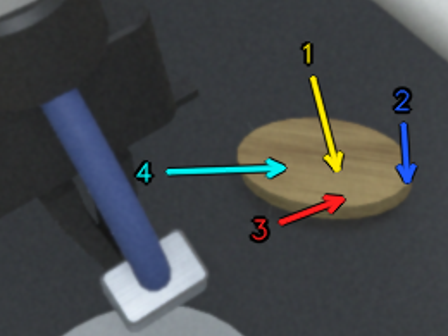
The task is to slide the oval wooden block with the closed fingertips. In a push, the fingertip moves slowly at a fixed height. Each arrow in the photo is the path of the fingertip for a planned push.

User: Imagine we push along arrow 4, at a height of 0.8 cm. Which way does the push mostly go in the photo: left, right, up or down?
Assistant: right

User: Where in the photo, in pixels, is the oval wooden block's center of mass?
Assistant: (324, 167)

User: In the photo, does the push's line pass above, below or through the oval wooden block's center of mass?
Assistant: Through it

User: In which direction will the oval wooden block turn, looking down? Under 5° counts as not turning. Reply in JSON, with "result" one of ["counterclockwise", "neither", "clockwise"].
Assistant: {"result": "neither"}
